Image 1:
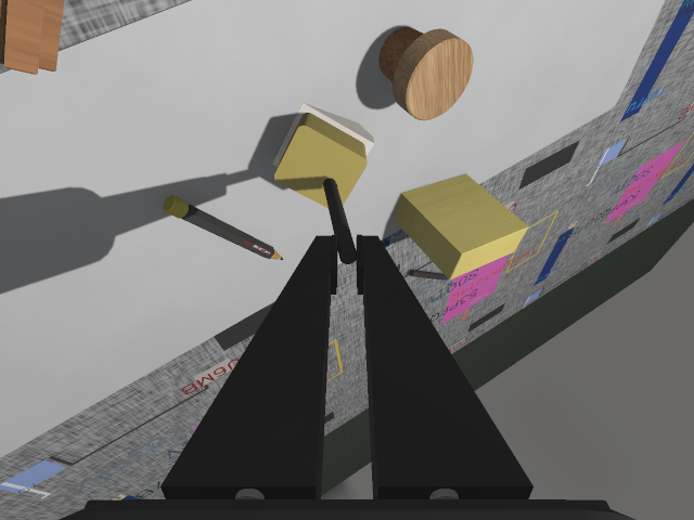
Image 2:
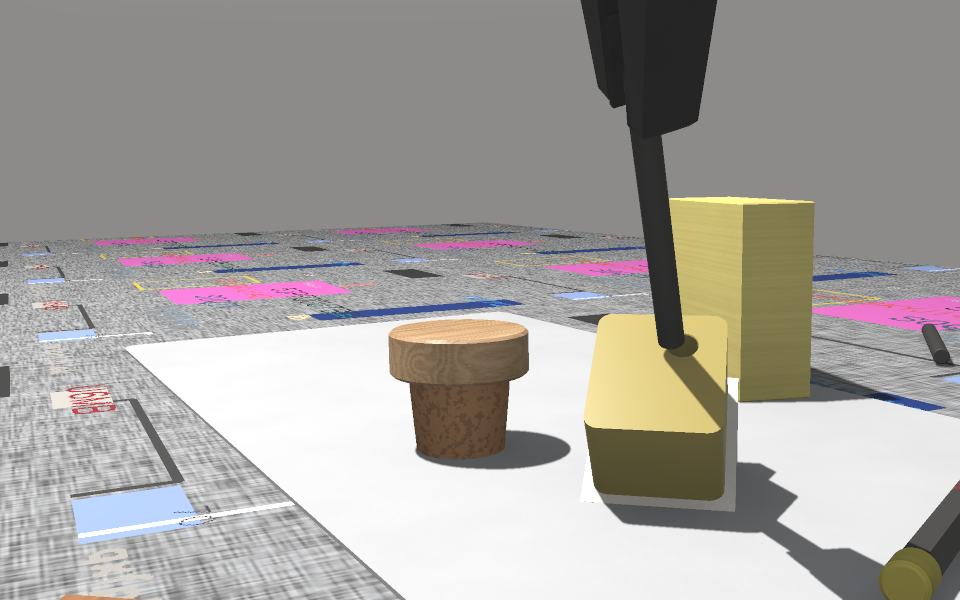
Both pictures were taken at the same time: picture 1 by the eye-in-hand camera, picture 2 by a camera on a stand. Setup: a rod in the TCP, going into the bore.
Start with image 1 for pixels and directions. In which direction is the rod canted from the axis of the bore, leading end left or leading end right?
left
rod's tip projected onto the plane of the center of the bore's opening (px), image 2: [671, 349]
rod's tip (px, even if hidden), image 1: [329, 183]
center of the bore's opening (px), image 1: [329, 187]
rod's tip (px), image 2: [671, 342]
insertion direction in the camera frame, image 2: [0.16, 0.72, 0.67]

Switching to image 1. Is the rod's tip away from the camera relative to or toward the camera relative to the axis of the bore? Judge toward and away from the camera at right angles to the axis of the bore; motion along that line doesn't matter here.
toward

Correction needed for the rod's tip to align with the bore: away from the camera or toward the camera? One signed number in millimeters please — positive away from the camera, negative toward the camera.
3.2
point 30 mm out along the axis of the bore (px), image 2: [679, 262]
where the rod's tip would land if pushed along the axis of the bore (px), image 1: [329, 182]
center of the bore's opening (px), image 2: [682, 345]
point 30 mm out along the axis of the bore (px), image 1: [327, 210]
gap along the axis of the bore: 2.8 mm
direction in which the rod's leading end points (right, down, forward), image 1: [-0.13, -0.52, 0.84]
